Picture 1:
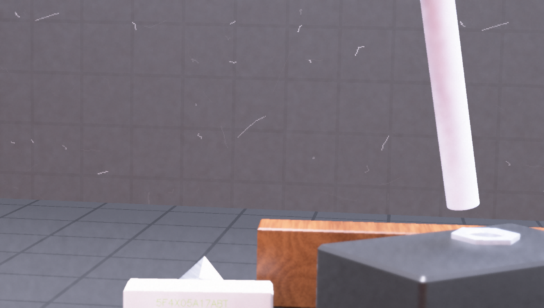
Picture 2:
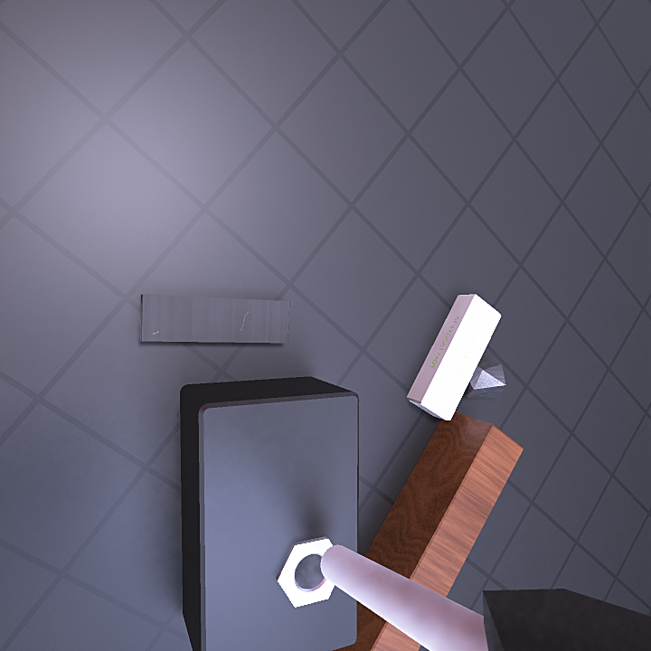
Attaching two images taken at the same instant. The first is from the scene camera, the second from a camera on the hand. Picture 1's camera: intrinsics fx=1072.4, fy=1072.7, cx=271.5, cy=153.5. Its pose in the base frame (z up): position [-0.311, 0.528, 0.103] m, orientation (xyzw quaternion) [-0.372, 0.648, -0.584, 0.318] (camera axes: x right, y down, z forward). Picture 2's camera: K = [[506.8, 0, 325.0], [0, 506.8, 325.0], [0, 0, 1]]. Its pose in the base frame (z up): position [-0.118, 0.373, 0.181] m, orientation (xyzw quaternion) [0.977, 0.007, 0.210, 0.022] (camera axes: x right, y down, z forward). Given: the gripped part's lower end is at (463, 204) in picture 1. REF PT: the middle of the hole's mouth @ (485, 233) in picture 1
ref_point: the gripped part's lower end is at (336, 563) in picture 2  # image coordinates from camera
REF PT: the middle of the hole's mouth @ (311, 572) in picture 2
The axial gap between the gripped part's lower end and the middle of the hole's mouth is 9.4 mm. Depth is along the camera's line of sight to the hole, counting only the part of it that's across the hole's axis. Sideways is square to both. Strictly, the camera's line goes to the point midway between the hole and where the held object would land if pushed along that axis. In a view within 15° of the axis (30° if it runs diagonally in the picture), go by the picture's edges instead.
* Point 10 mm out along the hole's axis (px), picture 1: (487, 203)
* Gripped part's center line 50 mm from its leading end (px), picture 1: (444, 53)
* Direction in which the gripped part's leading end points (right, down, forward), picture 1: [0.16, 0.95, 0.25]
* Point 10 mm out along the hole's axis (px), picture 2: (325, 589)
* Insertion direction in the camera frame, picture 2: [-0.41, -0.05, 0.91]
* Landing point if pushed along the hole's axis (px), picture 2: (323, 549)
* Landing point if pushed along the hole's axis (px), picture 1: (461, 233)
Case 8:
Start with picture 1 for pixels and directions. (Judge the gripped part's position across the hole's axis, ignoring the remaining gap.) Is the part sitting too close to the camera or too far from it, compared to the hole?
Too close
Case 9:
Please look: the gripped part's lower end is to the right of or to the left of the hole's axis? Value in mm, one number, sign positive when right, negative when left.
-8
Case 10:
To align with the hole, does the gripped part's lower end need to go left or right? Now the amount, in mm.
Right, 8 mm
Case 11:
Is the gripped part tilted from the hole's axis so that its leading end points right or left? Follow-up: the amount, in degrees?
Right, 9°
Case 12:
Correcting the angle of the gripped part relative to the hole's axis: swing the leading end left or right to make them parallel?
Left
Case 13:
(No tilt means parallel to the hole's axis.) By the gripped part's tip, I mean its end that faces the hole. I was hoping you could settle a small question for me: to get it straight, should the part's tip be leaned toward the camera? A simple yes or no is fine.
Yes
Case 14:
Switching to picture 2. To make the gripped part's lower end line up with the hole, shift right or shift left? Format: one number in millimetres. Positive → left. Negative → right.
7
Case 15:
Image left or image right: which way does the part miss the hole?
Image right
